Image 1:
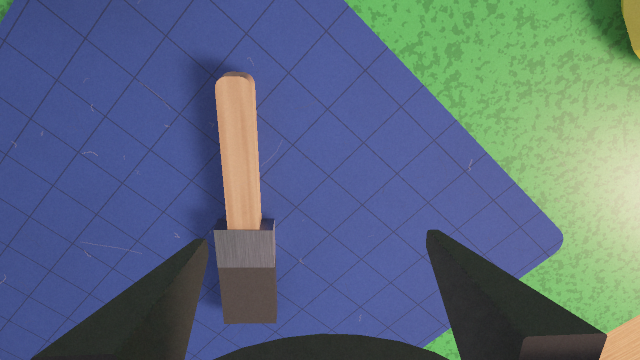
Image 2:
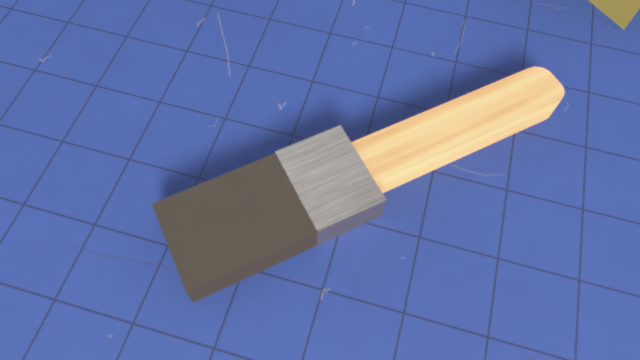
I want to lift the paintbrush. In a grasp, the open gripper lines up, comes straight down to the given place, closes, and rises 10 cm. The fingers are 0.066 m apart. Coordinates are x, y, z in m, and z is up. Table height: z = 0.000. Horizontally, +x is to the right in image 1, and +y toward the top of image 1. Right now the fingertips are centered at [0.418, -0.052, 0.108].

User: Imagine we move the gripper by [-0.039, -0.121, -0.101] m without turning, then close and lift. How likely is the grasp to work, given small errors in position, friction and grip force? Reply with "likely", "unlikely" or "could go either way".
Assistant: likely

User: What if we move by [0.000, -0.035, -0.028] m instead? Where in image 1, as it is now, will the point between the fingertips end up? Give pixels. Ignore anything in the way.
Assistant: [316, 276]

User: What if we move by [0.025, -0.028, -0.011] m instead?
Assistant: [388, 288]
